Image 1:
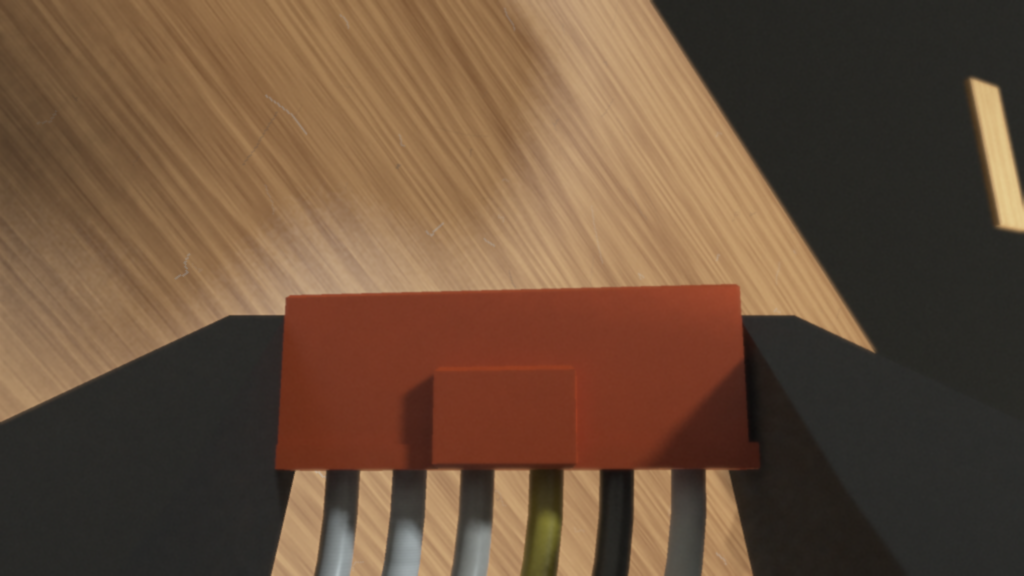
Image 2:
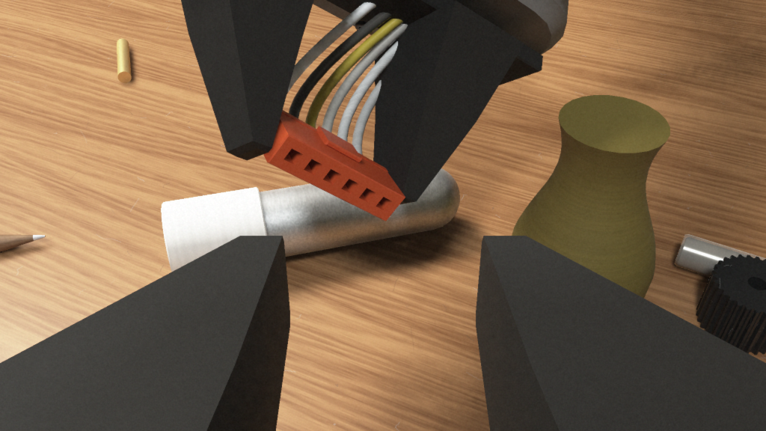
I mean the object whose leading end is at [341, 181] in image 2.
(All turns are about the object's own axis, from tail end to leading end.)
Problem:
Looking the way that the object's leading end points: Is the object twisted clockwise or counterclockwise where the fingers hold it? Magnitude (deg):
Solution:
7 degrees counterclockwise
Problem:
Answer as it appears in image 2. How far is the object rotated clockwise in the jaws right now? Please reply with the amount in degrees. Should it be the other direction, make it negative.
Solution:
+7
